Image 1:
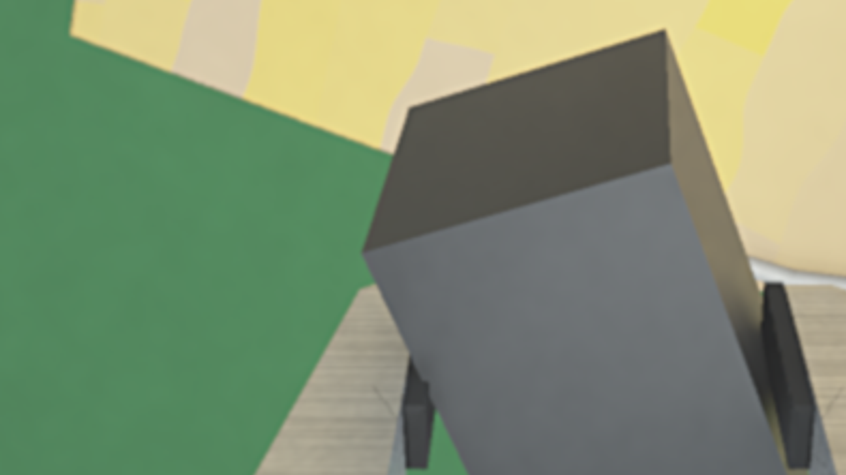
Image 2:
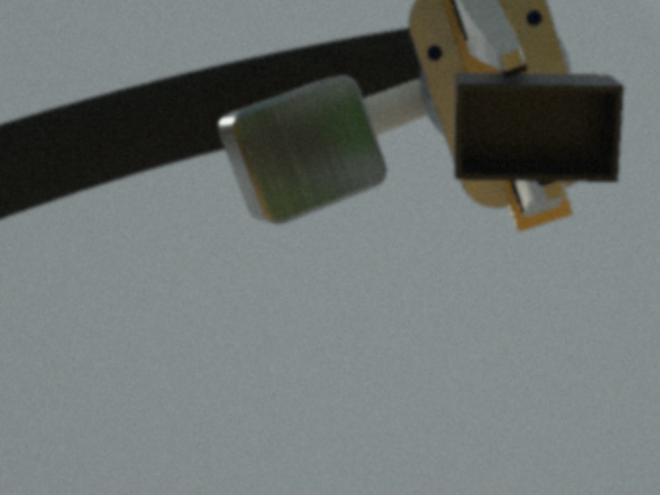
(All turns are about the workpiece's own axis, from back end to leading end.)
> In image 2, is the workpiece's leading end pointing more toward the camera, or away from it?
toward
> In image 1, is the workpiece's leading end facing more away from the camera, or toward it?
away
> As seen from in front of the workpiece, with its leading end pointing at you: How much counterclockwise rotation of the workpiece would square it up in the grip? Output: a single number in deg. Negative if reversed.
19.7
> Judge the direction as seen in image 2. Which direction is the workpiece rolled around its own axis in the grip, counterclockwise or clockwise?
clockwise
